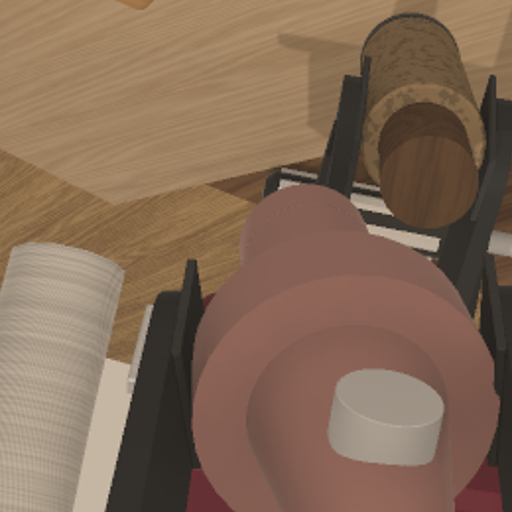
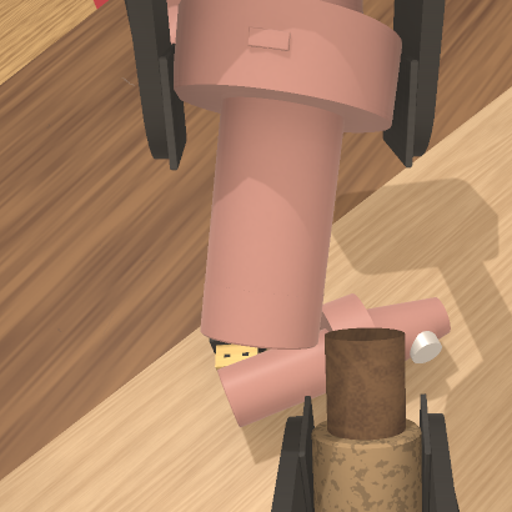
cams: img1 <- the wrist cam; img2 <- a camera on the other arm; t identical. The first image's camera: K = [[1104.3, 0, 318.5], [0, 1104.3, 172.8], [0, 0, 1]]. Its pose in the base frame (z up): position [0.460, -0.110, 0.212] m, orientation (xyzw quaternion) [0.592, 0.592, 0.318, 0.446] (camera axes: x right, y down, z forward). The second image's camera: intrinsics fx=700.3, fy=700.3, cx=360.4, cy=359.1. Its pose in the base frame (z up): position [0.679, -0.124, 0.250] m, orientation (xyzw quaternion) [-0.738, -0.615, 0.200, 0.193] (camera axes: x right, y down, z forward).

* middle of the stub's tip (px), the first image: (429, 183)
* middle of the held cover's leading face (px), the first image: (303, 243)
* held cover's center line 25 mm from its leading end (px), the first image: (323, 321)
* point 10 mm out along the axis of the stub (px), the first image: (433, 208)
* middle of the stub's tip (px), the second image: (364, 333)
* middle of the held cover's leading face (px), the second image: (259, 338)
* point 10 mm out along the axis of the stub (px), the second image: (363, 278)
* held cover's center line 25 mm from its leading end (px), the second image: (276, 182)
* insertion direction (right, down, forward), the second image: [0.02, 0.98, 0.20]
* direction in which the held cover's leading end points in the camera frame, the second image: [-0.13, 0.98, 0.18]
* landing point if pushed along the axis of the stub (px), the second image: (260, 347)
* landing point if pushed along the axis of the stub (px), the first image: (304, 239)
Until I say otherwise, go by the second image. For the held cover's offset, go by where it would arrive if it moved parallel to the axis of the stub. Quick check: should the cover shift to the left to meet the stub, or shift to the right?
It should shift to the right.
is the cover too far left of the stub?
yes
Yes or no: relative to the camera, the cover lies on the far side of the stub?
No
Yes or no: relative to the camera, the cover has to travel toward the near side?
No
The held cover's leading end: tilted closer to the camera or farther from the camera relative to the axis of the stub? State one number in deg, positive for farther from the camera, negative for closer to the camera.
-0.6
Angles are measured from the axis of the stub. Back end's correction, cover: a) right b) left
b
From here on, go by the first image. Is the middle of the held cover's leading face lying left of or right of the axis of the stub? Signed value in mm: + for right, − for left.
-18.5
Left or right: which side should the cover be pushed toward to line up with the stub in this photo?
right
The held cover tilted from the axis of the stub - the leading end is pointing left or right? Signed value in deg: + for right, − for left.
-8.7
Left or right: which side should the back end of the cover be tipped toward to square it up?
Left
